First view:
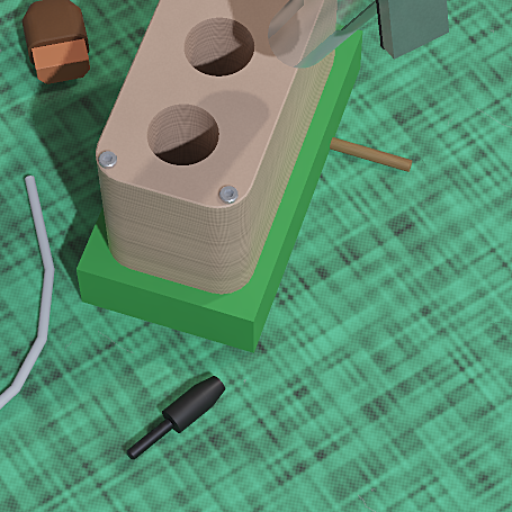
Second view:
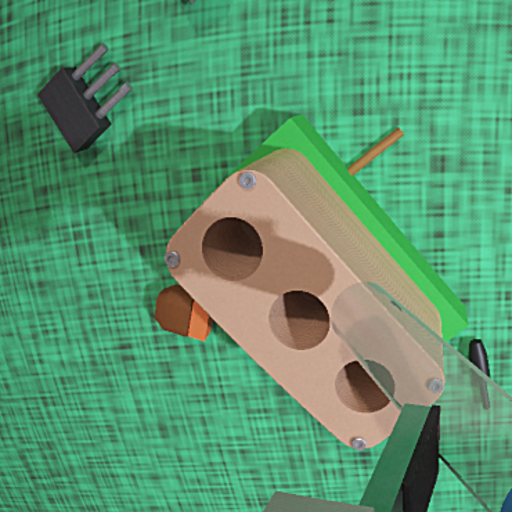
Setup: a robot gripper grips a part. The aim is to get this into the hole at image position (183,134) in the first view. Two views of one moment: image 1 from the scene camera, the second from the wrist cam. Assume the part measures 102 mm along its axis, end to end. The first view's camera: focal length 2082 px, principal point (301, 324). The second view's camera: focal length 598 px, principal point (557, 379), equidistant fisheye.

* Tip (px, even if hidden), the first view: (298, 37)
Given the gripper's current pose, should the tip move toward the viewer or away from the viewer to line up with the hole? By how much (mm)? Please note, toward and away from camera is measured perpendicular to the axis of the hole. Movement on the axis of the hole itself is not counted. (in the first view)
17.5 mm toward
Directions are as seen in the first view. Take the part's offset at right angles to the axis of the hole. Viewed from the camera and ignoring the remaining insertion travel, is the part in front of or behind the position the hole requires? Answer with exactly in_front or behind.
behind
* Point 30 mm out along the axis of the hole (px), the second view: (357, 432)
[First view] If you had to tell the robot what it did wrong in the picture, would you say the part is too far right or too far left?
I'd say it's too far right.
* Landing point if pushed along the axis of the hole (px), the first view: (297, 84)
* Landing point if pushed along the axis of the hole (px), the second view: (368, 282)
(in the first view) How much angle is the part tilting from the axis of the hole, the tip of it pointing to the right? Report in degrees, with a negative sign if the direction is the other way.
-12
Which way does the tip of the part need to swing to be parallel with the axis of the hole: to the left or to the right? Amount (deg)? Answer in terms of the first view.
12° right
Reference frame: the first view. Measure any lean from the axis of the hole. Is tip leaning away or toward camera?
away
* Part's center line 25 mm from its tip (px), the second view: (392, 344)
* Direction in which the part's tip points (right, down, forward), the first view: [-0.24, 0.09, 0.97]
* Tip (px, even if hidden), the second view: (360, 312)
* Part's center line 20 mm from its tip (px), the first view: (314, 22)
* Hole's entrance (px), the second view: (364, 386)
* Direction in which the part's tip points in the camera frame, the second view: [-0.59, -0.43, 0.68]
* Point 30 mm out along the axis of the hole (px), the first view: (179, 80)
